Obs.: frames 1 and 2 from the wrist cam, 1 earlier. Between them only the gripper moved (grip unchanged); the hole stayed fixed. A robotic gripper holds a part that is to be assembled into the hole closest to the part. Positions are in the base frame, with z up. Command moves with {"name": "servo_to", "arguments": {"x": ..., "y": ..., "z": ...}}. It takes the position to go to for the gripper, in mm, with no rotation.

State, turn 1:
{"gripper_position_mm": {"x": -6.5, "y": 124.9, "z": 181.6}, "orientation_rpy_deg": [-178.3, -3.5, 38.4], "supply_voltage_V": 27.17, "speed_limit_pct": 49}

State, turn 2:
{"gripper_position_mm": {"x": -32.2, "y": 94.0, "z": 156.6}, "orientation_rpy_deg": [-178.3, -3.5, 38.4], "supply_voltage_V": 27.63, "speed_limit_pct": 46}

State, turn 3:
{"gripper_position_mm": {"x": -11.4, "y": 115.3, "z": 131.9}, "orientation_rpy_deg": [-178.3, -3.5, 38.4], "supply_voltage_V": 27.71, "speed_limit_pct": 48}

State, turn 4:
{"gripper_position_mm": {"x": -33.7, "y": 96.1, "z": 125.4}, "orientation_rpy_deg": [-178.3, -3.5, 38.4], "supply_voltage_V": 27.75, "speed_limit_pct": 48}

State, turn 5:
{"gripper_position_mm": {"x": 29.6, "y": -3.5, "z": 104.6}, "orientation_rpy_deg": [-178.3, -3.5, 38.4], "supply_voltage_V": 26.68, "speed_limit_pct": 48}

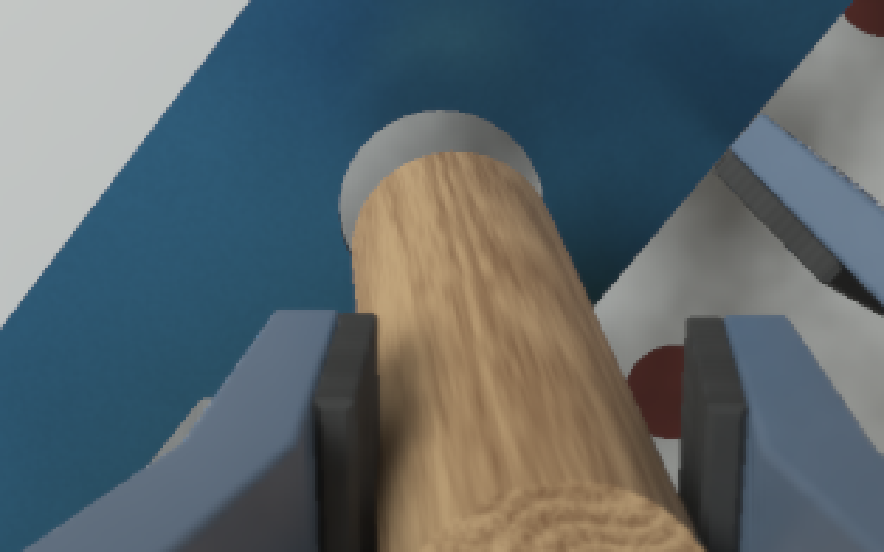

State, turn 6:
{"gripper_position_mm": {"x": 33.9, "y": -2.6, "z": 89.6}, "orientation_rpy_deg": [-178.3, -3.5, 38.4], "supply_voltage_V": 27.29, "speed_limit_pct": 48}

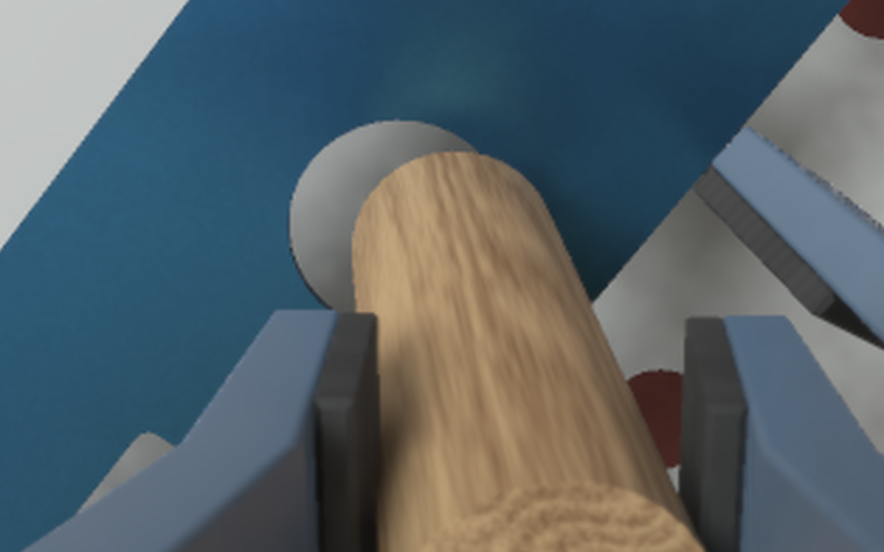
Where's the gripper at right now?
{"x": 33.9, "y": -2.6, "z": 89.6}

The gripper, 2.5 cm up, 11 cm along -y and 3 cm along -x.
{"name": "servo_to", "arguments": {"x": 3.9, "y": -112.6, "z": 114.6}}
